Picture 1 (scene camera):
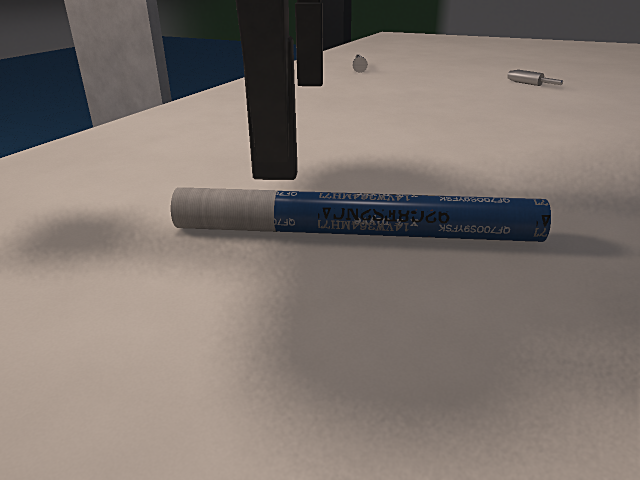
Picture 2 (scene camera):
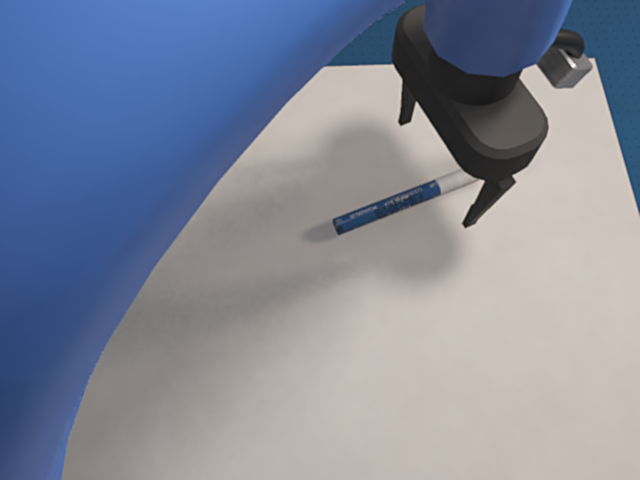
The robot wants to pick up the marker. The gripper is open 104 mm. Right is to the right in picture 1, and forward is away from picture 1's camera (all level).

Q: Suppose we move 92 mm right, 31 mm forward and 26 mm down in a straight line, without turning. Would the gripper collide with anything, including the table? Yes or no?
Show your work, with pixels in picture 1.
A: Path of the gripper's tip: (297, 118) to (514, 155)
Height above the table: 45 mm to 19 mm
Nothing is in the way.
Answer: No
